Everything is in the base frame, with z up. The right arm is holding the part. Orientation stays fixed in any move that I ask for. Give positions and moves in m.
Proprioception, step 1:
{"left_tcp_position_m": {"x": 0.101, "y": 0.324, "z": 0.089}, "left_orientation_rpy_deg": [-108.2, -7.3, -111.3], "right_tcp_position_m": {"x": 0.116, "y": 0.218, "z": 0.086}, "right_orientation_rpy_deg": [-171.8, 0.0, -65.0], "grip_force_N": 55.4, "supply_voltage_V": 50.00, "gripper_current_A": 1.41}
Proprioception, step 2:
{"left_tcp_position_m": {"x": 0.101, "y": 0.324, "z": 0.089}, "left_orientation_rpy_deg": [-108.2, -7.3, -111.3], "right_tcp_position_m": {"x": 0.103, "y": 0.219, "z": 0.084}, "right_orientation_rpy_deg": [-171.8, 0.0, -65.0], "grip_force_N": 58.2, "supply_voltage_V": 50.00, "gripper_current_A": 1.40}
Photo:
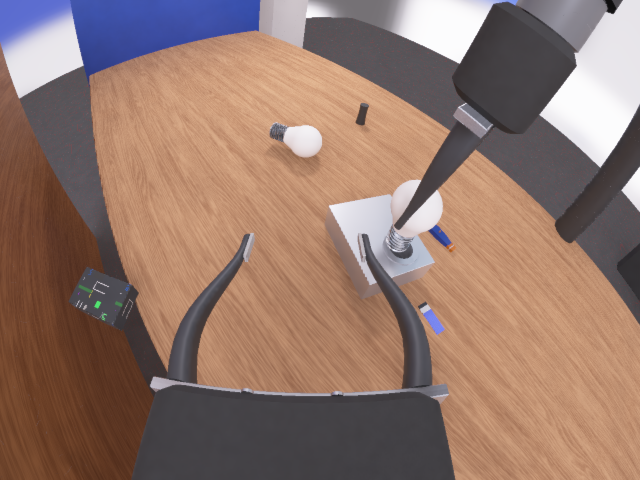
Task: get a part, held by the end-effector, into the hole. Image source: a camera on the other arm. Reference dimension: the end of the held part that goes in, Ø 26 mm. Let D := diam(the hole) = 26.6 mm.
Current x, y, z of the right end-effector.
{"x": 0.103, "y": 0.219, "z": 0.084}

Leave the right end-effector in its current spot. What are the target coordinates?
{"x": 0.103, "y": 0.219, "z": 0.084}
